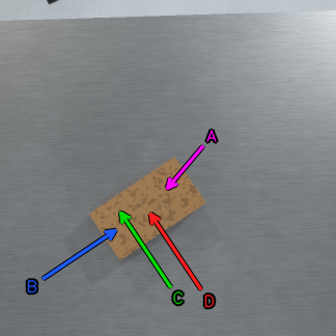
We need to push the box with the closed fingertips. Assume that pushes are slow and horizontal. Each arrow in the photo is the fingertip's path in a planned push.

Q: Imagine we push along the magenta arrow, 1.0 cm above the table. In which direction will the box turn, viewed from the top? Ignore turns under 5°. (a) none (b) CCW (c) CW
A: a
